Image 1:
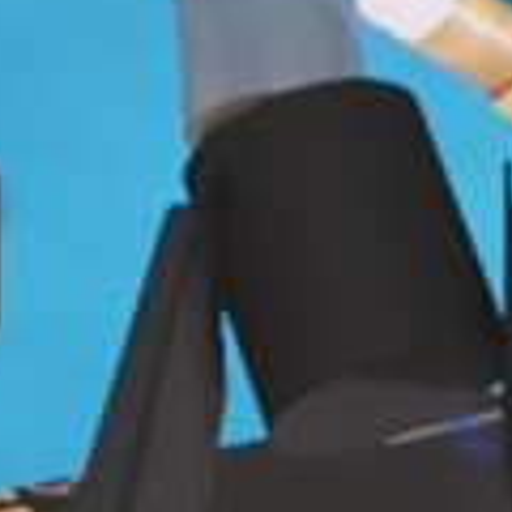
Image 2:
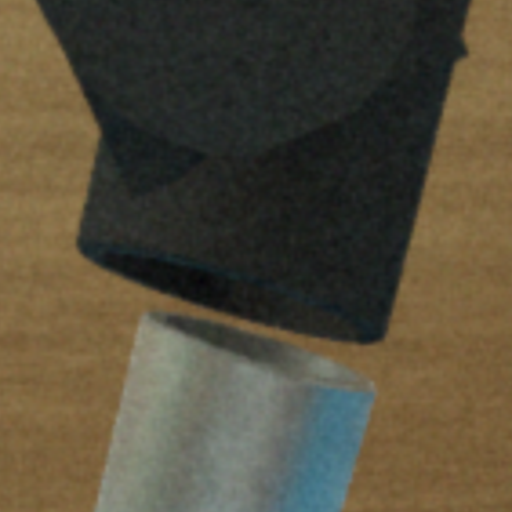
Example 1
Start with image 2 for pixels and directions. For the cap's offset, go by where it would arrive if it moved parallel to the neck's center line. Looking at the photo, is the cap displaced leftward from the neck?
Yes
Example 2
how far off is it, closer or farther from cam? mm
farther, 1.6 mm
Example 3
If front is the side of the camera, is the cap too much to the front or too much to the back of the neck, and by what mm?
Too much to the back, 1.6 mm.
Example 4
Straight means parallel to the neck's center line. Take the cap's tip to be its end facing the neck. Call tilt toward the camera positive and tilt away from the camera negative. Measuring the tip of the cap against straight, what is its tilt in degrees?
+13°
